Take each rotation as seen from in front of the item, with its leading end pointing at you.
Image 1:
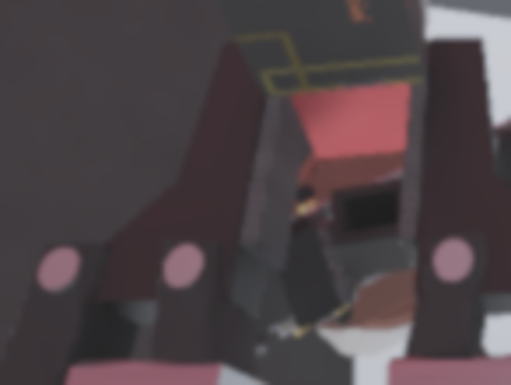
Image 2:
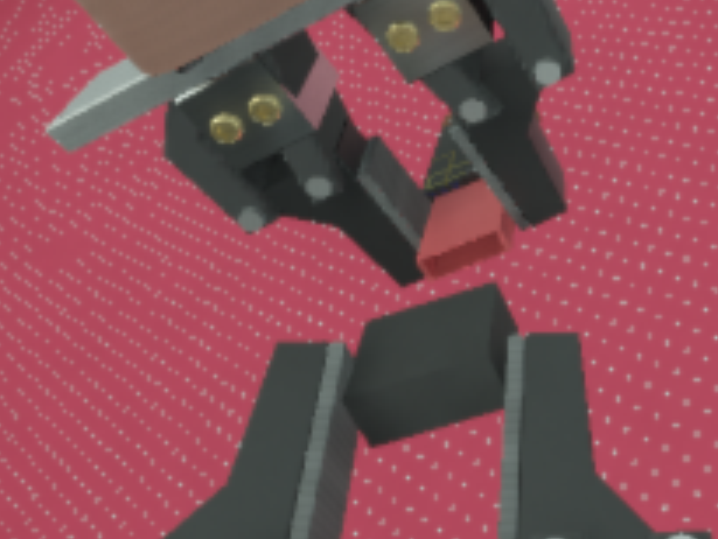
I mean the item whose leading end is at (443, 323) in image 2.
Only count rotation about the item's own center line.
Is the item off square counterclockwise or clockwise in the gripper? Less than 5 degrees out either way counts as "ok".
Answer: Clockwise
